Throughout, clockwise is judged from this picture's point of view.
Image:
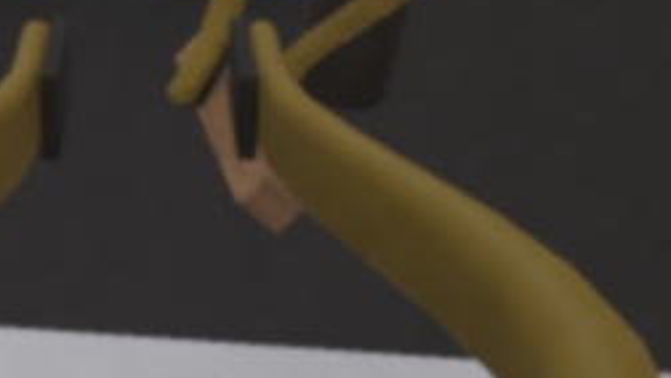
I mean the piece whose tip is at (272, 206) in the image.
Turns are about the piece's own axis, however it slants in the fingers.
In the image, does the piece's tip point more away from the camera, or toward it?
toward
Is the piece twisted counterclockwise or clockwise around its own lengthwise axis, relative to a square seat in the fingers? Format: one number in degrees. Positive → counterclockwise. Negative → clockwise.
0
